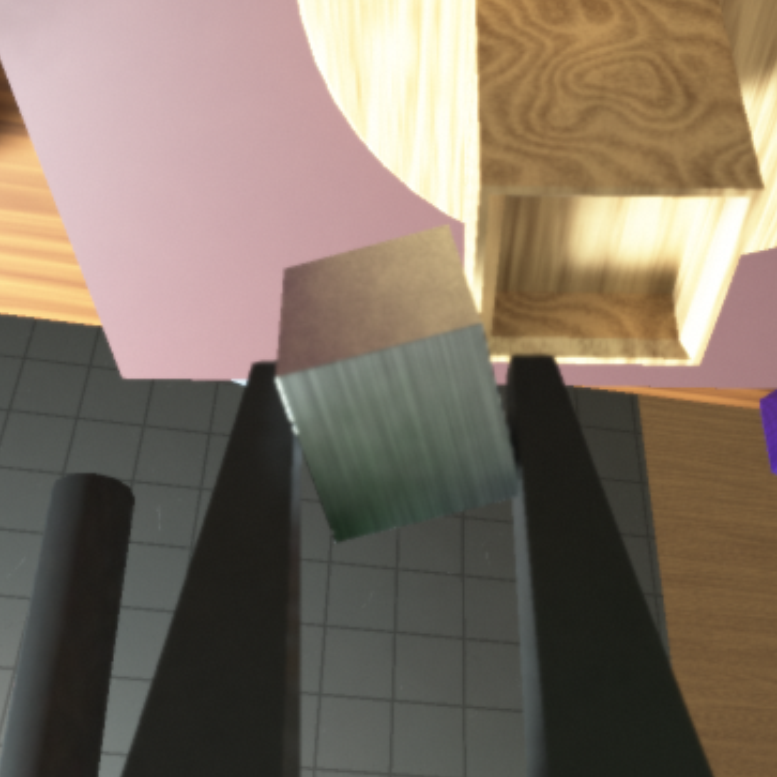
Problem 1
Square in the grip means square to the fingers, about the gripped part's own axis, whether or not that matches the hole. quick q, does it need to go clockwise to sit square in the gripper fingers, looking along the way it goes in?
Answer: yes

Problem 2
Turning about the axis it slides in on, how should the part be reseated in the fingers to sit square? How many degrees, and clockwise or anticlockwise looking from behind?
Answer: 13 degrees clockwise

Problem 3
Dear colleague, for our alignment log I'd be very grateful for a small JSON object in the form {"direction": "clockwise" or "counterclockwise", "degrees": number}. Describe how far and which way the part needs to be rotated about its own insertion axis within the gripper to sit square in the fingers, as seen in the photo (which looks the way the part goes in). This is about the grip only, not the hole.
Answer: {"direction": "clockwise", "degrees": 13}

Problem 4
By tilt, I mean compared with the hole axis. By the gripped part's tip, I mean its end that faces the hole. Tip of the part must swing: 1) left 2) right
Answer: 2

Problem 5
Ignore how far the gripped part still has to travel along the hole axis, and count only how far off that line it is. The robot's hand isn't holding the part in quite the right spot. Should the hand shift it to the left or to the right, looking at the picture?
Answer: It should shift it to the right.

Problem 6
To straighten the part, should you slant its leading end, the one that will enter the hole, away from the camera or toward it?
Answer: toward

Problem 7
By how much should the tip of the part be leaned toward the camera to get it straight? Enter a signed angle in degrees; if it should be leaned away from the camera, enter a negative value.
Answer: 26°

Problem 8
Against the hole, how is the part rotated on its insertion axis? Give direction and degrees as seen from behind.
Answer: Anticlockwise 13°

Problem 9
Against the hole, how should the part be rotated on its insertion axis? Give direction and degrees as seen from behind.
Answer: Clockwise 13°
